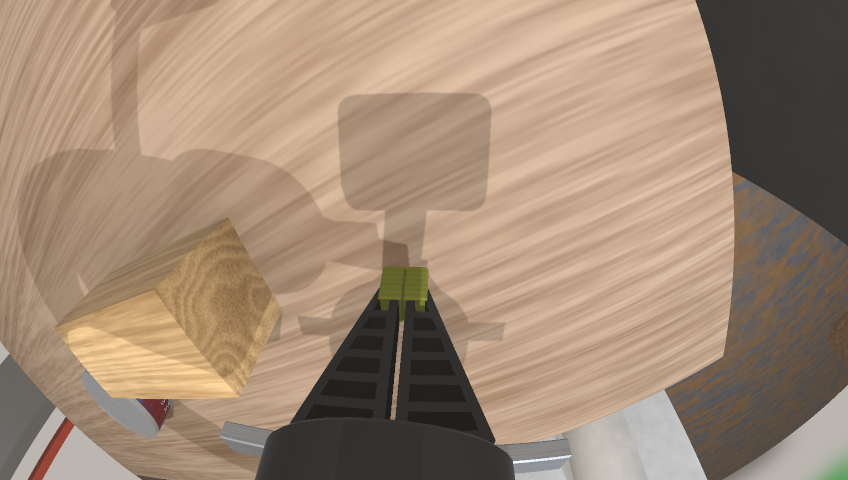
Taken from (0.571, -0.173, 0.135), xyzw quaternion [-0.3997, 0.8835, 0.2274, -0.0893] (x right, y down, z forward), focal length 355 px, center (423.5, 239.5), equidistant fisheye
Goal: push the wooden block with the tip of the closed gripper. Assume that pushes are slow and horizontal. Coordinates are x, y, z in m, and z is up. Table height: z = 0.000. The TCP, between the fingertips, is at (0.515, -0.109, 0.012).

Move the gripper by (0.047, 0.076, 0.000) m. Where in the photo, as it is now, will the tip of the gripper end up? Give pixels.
(231, 298)

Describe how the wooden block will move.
It slides along with almost no turn.

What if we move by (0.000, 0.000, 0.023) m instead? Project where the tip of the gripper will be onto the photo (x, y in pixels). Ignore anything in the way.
(402, 313)

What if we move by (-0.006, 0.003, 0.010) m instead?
(408, 305)
